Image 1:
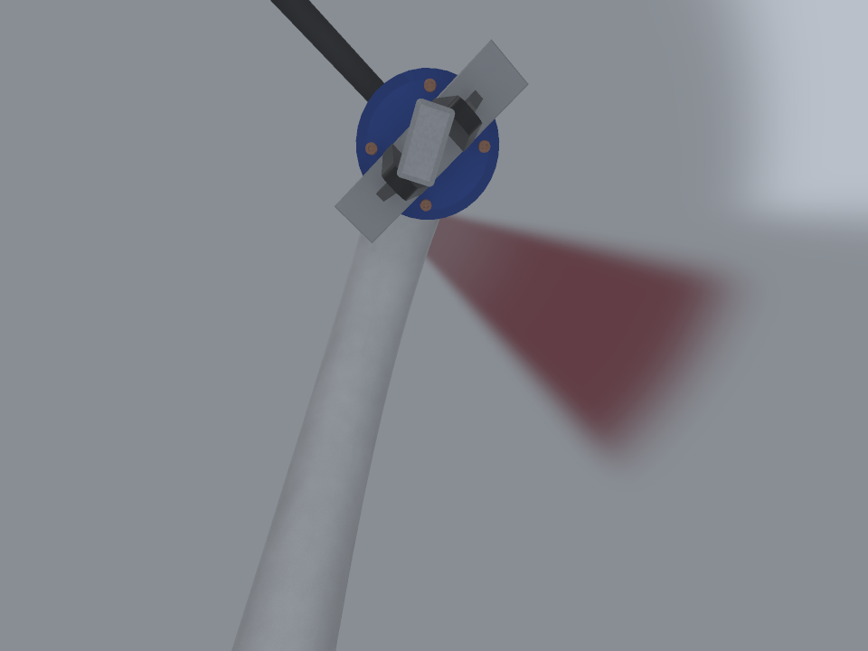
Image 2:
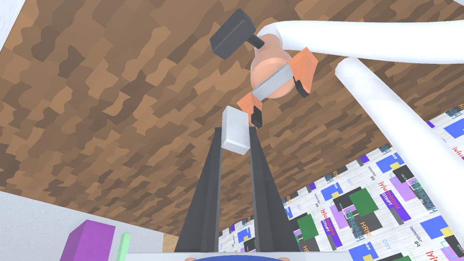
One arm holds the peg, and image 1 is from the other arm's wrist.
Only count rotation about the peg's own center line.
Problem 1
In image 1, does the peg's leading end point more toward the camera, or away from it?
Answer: toward
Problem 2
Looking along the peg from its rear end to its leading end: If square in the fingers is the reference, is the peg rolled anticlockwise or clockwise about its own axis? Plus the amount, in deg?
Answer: 28° clockwise
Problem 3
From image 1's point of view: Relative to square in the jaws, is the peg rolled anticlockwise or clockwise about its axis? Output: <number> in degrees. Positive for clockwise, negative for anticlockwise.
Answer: -28
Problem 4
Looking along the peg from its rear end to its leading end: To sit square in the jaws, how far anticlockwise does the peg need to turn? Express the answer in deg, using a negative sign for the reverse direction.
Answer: 28
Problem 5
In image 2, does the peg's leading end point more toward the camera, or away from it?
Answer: away
